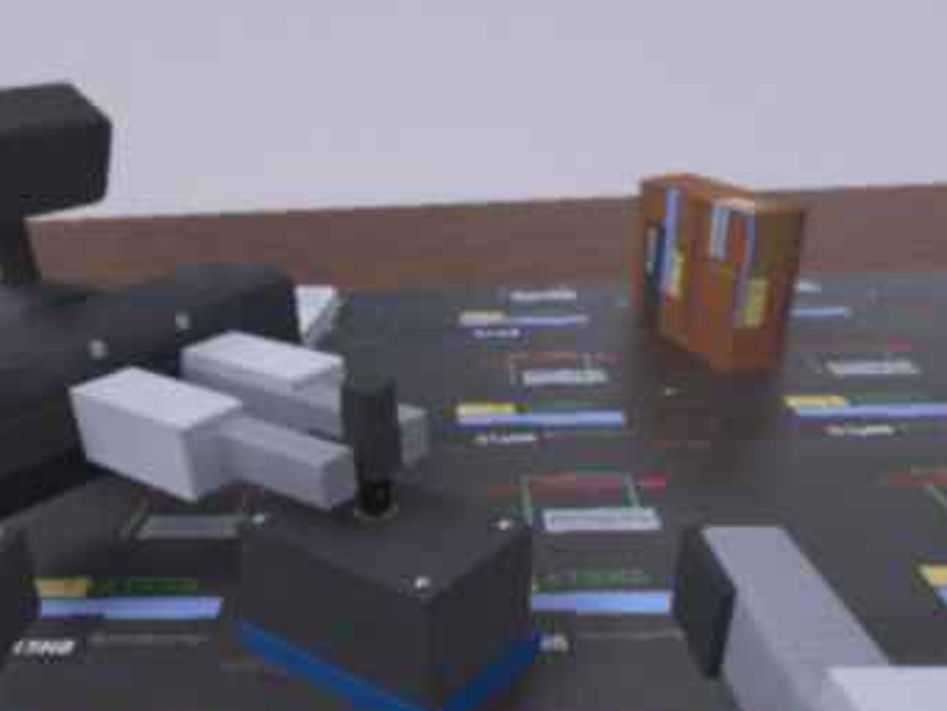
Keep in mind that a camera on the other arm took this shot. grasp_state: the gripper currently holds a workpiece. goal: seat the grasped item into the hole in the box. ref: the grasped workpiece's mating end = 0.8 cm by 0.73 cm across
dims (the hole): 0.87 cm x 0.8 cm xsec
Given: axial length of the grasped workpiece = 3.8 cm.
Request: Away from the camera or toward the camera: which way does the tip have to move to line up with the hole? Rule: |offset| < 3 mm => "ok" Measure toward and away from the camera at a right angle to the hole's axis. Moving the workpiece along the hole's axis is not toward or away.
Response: ok
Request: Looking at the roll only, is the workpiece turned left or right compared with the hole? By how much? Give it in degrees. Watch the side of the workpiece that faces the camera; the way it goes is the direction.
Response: Unclear from this view: somewhere between 41° left and 7° right. I'd look again from closer, or from another side.
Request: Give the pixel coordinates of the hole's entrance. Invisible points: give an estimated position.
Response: [377, 510]
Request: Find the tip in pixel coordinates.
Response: [376, 507]
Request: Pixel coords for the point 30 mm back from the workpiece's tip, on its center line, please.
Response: [369, 410]
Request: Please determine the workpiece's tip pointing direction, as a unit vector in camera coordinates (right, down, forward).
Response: [0.05, 0.85, 0.53]
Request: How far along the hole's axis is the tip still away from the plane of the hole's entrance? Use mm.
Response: 1.0 mm
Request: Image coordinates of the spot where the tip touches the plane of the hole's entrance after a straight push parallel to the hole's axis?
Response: [377, 510]
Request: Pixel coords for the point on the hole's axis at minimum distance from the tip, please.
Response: [376, 507]
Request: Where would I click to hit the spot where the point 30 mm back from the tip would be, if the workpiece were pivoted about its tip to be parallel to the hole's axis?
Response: [369, 409]
